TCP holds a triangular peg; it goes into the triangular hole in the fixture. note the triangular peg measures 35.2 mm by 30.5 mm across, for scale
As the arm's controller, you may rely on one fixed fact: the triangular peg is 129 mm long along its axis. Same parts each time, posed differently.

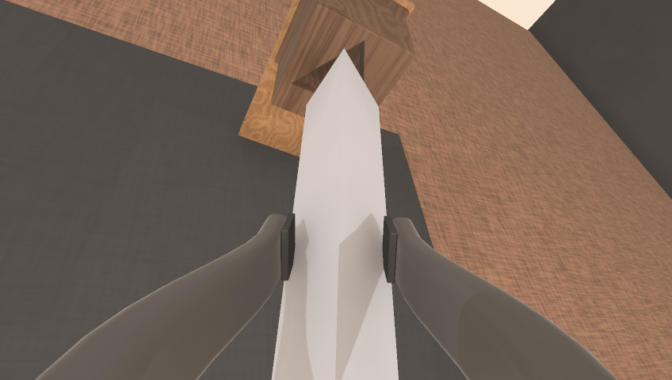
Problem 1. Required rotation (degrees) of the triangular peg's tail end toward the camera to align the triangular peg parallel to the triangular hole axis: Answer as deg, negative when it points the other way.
+2
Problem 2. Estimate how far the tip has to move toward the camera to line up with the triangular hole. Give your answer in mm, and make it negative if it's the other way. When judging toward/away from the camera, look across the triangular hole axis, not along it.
-3.2
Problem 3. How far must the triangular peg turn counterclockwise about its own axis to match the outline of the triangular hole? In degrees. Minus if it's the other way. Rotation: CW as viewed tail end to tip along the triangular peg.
-27
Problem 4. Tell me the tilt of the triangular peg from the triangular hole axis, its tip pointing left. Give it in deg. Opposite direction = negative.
-2
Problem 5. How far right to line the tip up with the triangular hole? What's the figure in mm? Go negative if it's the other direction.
-1.6
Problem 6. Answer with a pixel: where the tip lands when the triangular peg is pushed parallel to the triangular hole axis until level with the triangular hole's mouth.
(342, 75)

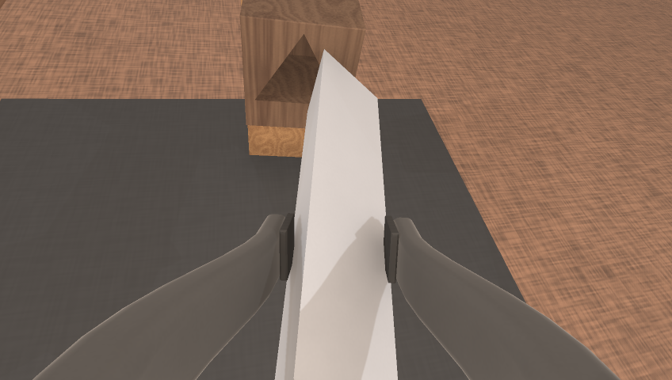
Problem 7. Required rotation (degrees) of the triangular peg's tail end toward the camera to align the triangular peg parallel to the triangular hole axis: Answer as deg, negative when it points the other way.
-1
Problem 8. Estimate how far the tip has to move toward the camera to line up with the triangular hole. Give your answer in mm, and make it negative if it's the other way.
+2.6
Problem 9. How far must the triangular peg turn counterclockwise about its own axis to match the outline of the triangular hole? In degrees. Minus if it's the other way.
-23
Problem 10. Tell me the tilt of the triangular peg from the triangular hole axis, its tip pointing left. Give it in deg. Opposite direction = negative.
-6
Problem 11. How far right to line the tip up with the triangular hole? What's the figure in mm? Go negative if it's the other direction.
-16.8
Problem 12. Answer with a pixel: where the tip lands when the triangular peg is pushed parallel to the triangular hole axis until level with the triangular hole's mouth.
(336, 84)

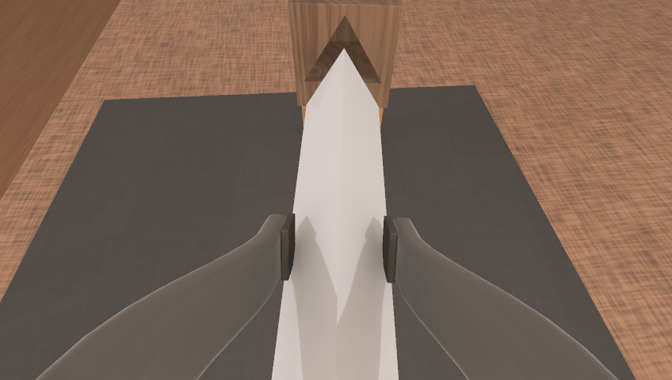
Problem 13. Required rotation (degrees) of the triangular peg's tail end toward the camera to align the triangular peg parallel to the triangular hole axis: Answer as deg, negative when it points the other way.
0
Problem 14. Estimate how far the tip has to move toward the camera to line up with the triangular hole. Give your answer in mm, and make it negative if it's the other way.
0.0
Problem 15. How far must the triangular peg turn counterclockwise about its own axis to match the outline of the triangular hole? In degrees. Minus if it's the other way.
0
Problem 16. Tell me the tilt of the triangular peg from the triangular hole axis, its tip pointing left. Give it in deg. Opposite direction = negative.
0
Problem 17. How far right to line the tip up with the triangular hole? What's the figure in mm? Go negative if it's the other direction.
0.0
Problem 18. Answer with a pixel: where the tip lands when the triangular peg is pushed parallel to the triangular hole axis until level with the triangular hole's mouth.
(343, 62)

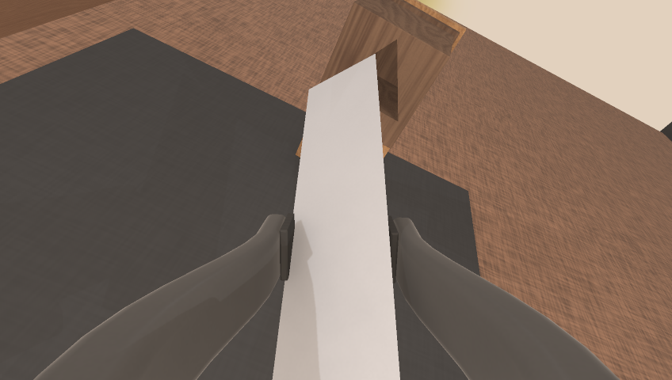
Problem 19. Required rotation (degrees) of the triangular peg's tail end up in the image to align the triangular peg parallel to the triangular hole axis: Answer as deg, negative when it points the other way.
+15
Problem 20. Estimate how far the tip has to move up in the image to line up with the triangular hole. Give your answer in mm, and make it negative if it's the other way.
-3.1
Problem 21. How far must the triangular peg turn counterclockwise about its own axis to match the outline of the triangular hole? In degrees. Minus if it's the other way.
+6
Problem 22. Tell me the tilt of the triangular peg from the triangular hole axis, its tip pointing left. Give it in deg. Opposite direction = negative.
+15
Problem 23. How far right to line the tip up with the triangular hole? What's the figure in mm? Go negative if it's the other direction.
+6.8
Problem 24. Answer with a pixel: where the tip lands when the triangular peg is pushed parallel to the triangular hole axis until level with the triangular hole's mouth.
(361, 75)

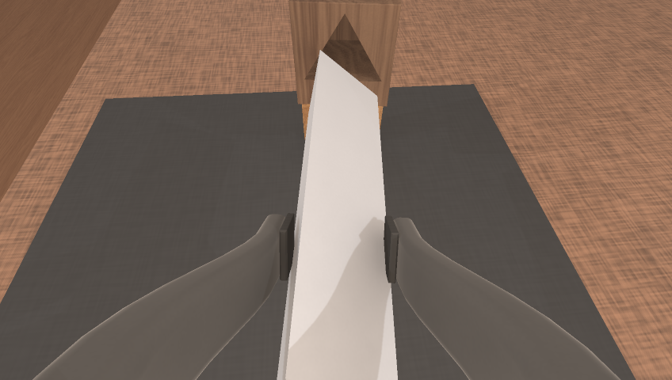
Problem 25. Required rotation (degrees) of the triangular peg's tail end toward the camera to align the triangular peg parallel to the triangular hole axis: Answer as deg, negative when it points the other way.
0
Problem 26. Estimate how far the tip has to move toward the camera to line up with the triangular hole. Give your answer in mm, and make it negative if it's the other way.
-0.2
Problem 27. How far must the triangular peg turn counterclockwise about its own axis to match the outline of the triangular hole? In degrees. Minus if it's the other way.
-19
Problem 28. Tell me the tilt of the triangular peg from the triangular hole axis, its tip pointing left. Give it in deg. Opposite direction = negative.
0
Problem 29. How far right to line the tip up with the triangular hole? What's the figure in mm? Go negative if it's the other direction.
+3.5
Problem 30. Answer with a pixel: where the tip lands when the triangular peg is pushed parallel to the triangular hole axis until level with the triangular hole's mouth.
(336, 59)

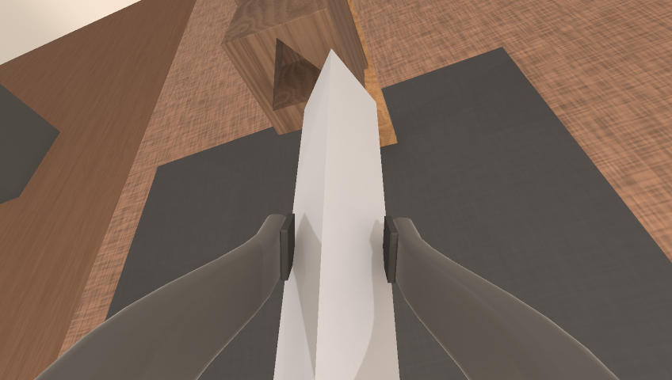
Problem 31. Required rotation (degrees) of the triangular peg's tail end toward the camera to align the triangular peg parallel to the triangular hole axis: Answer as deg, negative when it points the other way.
0
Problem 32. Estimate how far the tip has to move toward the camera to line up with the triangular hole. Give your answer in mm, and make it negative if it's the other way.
-4.3
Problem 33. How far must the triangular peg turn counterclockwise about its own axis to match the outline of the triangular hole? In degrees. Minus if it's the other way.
+12
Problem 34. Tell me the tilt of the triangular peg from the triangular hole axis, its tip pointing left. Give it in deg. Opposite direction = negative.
0
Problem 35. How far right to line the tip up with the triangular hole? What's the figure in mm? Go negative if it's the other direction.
-18.3
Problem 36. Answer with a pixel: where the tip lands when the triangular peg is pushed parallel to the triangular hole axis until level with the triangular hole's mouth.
(337, 78)

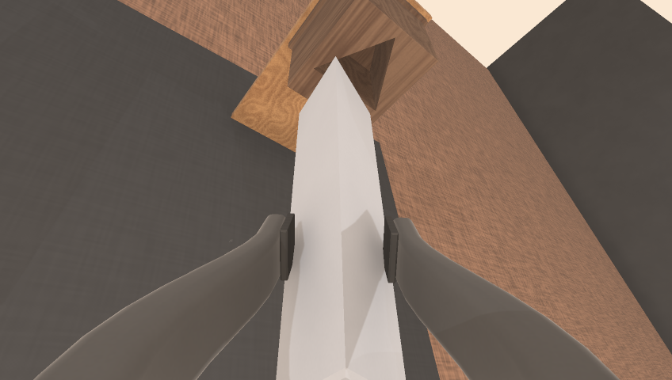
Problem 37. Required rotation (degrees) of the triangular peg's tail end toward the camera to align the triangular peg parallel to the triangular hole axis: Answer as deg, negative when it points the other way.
0
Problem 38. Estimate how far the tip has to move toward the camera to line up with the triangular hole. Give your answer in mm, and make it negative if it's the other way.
+1.5
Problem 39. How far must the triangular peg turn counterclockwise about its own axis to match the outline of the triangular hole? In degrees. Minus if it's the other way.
-37
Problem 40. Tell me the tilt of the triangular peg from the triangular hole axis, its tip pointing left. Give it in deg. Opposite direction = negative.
0
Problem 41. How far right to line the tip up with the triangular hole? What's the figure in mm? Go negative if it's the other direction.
+13.6
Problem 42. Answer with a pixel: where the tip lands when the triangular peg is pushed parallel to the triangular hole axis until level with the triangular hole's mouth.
(334, 79)

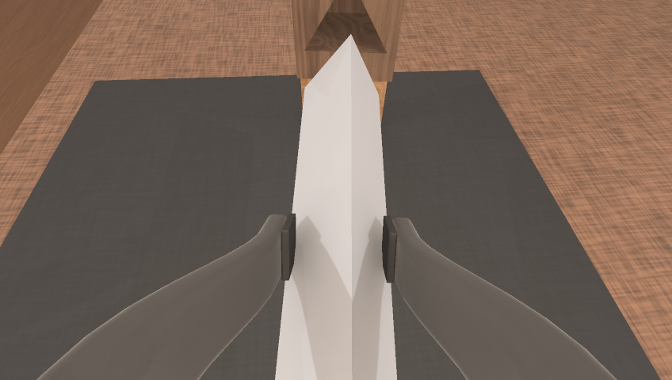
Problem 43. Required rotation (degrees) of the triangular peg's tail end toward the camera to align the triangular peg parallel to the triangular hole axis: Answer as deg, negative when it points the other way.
+6
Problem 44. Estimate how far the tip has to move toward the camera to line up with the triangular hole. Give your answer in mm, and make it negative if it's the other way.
+8.3
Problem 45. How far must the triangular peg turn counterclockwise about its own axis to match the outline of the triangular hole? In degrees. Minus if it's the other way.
+5
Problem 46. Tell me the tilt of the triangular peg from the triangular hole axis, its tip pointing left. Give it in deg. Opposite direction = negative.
0
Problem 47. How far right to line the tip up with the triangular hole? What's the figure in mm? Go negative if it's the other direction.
+0.5
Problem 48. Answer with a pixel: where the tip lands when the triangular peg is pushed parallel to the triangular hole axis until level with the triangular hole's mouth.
(345, 45)
